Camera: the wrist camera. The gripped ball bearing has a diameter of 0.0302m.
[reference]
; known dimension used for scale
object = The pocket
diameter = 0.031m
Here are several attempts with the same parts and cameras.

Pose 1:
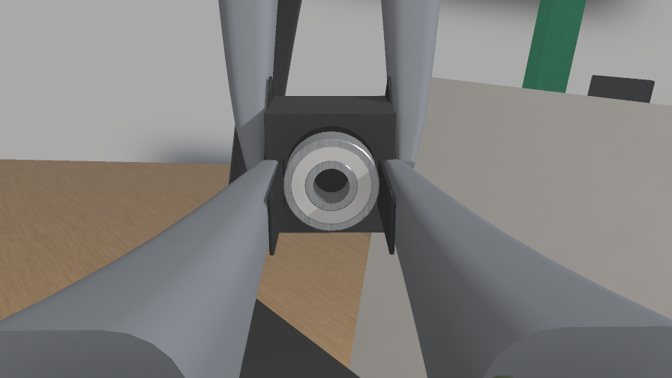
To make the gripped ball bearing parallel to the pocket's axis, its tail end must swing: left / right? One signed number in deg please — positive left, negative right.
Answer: 0

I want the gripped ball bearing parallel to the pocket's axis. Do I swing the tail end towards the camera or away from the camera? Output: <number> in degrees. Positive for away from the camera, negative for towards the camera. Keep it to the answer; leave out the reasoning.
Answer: 0
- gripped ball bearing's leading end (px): [331, 176]
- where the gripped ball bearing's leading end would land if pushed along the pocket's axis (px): [331, 170]
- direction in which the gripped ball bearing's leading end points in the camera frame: [-0.01, -0.31, 0.95]
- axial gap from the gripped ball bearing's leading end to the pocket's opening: 0.0065 m

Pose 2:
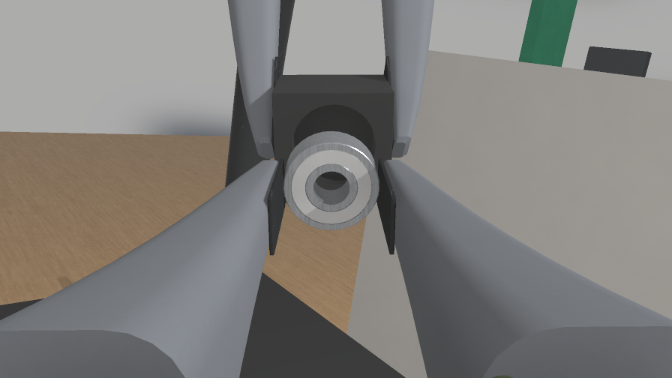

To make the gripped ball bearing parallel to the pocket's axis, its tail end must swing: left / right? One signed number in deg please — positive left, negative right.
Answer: 0

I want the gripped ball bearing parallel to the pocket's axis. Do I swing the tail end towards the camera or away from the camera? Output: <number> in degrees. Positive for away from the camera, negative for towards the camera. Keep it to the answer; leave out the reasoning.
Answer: -3
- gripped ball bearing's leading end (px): [330, 174]
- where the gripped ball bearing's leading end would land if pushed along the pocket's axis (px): [330, 152]
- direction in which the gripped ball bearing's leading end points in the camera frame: [-0.03, -0.41, 0.91]
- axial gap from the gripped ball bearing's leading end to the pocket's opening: 0.0248 m

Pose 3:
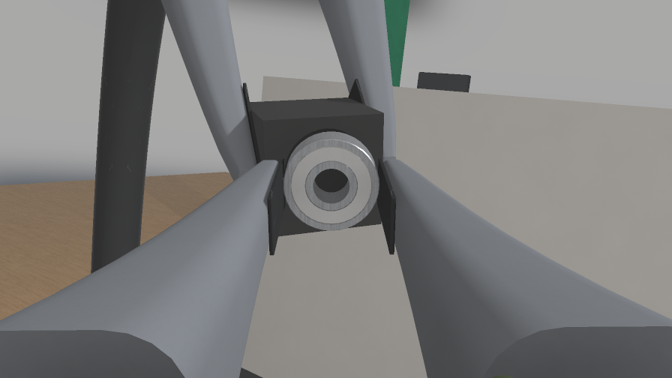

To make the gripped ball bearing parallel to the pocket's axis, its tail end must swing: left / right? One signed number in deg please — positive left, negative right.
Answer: -17

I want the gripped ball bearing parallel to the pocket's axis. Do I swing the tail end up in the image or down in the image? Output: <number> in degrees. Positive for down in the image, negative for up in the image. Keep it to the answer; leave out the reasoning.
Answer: 0
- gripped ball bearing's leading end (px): [331, 176]
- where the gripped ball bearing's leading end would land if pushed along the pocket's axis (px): [319, 165]
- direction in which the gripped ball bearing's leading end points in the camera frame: [-0.01, -0.31, 0.95]
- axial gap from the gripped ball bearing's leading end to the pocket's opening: 0.0139 m
